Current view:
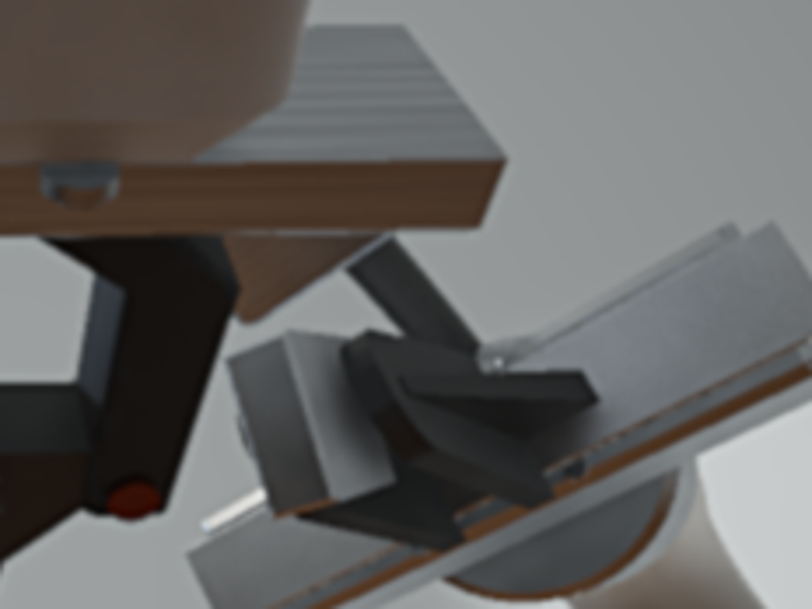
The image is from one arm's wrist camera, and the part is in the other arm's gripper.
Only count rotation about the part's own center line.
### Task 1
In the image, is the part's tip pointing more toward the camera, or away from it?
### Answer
toward

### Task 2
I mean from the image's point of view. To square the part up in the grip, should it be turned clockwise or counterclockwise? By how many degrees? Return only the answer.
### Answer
counterclockwise, 13 degrees
